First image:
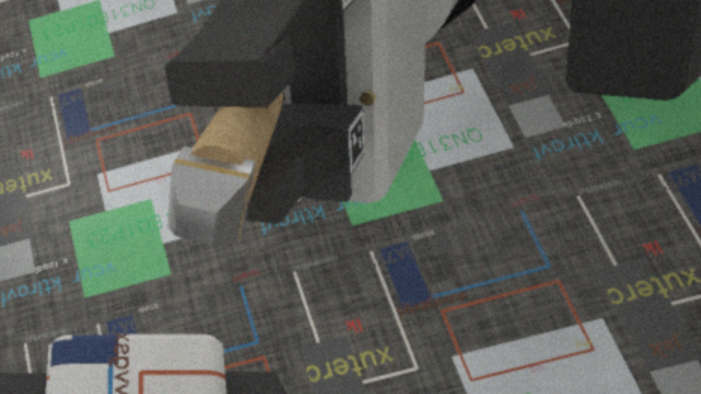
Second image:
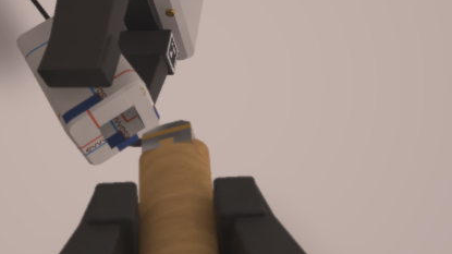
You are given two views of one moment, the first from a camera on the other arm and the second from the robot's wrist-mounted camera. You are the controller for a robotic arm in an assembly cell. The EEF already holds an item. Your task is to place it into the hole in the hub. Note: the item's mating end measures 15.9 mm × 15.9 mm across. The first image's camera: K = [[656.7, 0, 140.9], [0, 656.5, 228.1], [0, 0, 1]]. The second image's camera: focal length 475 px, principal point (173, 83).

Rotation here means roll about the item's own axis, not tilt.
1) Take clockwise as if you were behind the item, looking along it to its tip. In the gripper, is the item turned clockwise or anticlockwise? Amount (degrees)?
Anticlockwise, 15°
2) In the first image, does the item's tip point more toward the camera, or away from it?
Toward
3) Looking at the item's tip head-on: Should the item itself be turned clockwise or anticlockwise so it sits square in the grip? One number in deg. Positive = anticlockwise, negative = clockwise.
15
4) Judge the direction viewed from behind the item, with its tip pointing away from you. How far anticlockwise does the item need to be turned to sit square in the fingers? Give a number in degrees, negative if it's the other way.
-15
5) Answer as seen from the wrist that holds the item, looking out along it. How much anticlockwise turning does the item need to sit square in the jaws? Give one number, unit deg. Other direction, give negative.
-15
